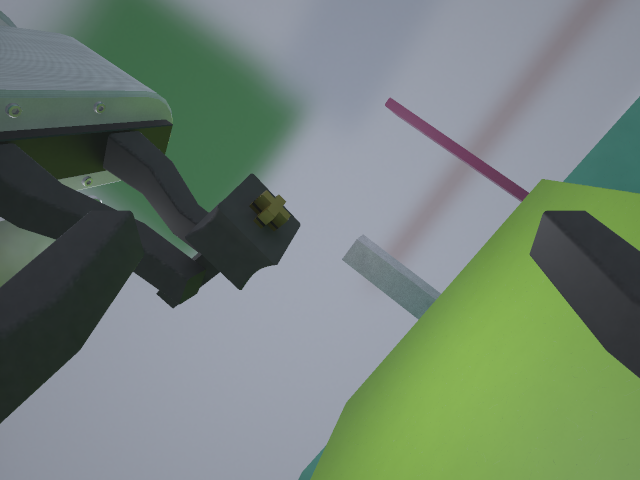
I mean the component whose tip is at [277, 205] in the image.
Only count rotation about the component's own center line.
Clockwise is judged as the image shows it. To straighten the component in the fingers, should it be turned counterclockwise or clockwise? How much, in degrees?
15 degrees clockwise
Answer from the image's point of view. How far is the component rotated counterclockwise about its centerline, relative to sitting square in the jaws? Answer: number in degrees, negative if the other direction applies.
15
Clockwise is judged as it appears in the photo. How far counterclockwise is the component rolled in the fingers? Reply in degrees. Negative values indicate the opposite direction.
15
